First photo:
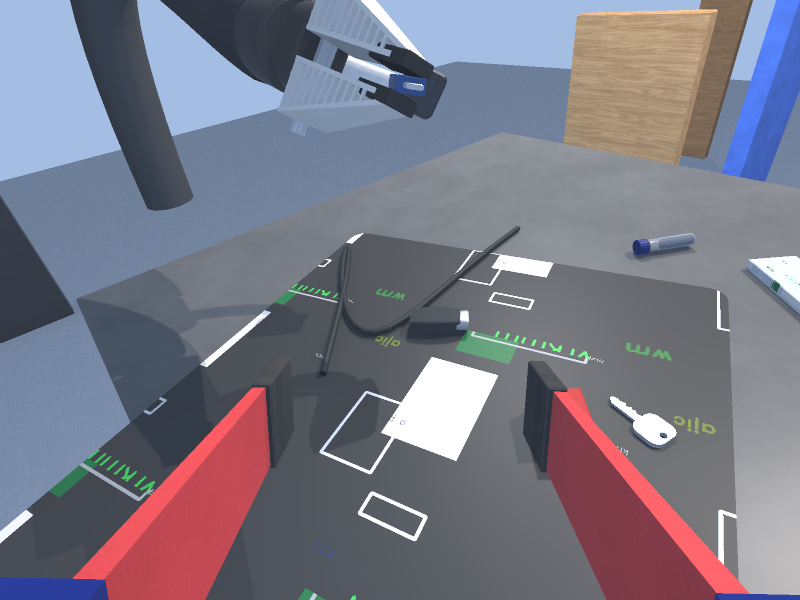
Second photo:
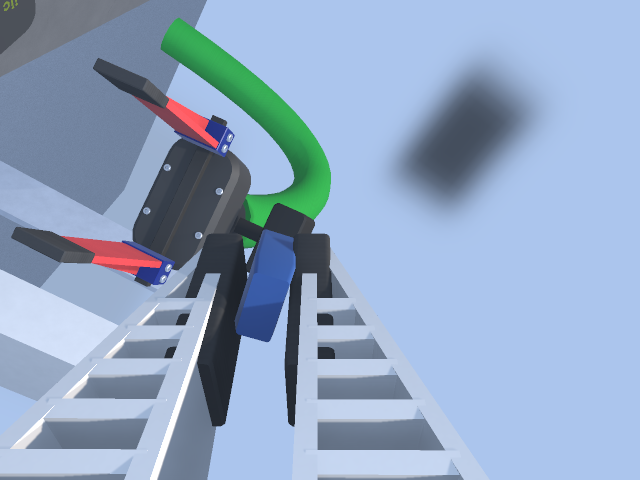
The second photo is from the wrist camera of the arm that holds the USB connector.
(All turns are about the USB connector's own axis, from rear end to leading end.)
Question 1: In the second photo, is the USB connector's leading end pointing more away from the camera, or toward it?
Away

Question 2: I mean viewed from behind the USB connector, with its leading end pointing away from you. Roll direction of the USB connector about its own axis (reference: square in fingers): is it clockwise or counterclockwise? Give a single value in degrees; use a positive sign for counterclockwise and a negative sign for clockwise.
-19
